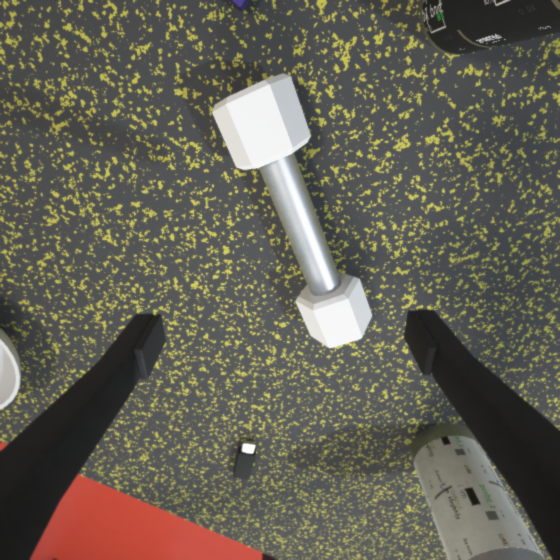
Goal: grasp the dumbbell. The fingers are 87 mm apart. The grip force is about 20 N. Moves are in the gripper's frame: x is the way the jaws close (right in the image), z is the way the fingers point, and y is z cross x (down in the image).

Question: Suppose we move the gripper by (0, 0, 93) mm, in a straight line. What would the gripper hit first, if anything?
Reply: Nothing

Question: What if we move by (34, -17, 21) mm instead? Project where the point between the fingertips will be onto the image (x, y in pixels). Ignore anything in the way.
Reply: (371, 257)

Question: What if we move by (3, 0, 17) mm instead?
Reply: (292, 302)

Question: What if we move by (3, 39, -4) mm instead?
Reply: (293, 413)

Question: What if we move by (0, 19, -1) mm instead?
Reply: (284, 368)
